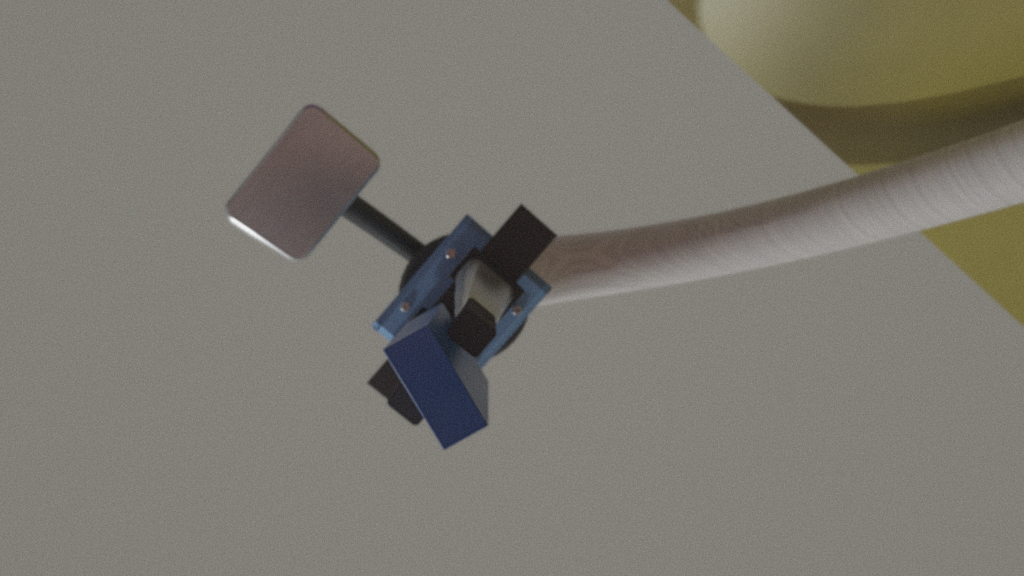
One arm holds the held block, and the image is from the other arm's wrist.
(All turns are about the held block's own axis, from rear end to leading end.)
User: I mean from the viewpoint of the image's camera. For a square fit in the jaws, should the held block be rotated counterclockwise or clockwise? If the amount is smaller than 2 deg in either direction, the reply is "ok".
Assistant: counterclockwise
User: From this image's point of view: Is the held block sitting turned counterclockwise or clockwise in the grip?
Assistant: clockwise
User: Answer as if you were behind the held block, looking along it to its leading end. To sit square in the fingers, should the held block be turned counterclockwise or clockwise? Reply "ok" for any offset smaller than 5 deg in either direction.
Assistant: clockwise
